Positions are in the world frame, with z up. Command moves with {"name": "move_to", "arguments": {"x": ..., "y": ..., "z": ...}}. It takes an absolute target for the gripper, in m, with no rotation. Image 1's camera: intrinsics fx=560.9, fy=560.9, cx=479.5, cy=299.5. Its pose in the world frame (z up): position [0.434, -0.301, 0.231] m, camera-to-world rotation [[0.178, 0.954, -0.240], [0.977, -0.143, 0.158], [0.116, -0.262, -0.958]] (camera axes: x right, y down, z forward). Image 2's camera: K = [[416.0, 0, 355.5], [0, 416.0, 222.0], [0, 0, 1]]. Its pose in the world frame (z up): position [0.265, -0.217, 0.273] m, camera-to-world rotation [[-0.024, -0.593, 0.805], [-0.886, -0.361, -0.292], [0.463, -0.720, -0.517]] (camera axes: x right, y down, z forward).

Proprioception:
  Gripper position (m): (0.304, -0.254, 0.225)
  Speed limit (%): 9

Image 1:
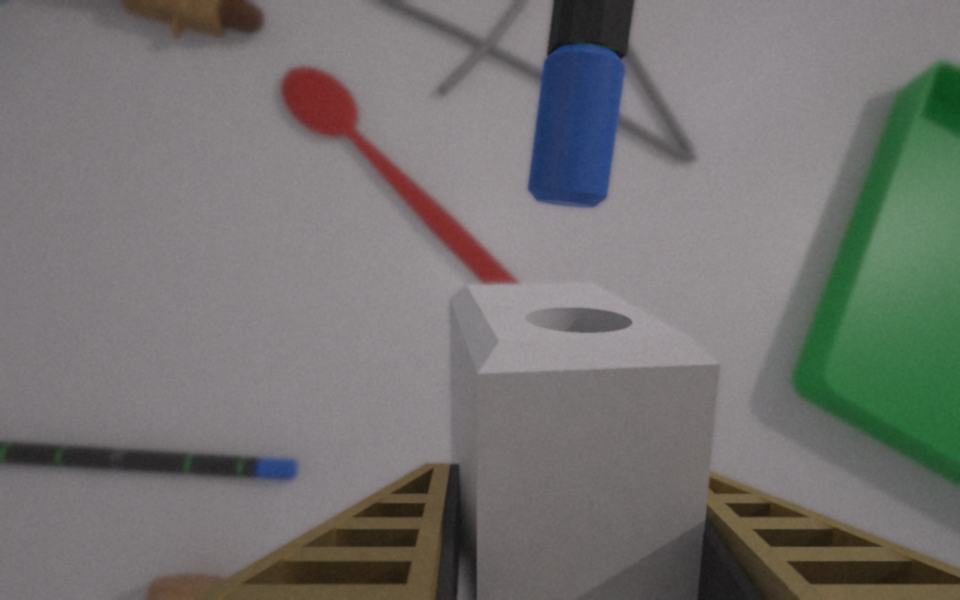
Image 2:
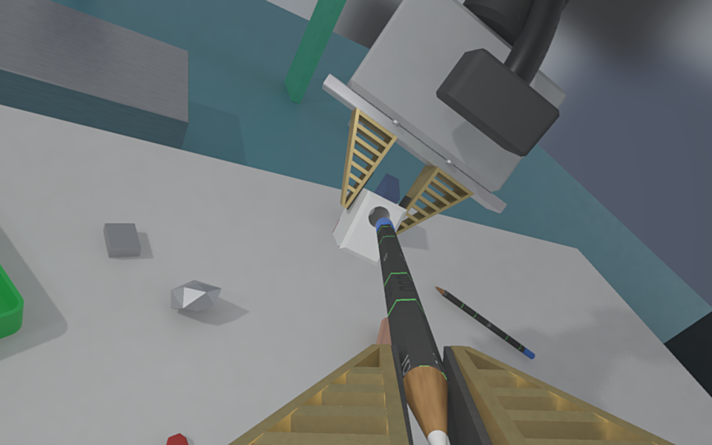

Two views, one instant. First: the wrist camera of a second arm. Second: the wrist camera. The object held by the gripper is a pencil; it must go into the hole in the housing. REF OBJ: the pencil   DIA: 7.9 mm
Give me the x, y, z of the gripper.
(0.304, -0.254, 0.225)
